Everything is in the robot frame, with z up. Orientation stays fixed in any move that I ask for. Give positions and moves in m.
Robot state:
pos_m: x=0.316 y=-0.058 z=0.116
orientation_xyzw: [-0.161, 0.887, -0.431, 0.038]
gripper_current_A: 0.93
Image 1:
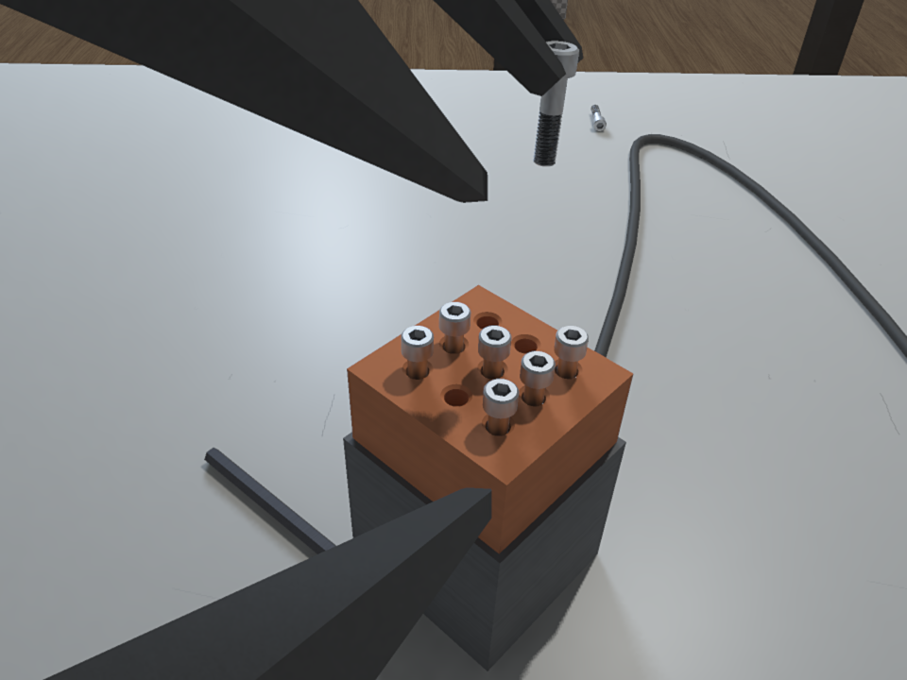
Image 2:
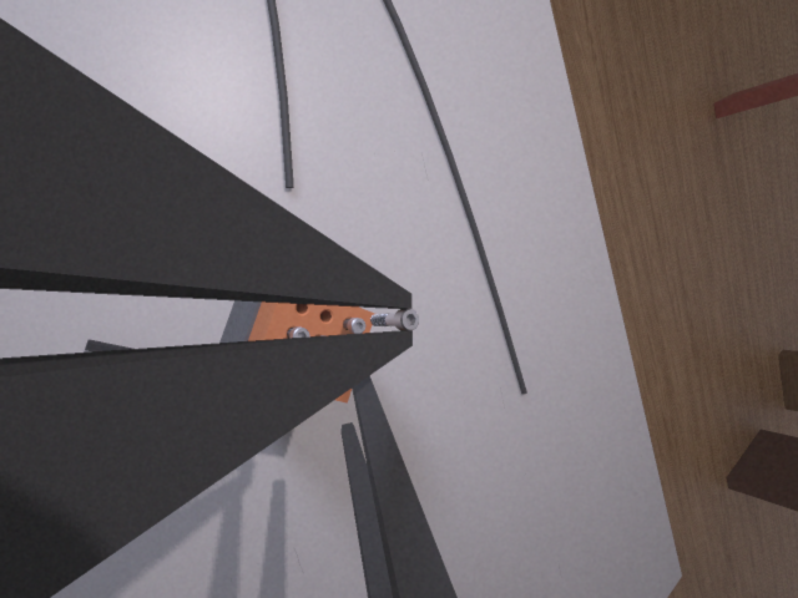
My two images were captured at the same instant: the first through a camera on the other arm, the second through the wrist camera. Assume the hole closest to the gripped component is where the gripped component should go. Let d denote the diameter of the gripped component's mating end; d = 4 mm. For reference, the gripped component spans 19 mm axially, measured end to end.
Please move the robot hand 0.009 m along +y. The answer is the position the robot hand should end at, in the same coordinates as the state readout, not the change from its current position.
x=0.316 y=-0.049 z=0.116

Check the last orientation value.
[-0.161, 0.887, -0.431, 0.038]

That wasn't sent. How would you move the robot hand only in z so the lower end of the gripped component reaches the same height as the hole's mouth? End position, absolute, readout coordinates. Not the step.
x=0.316 y=-0.058 z=0.076
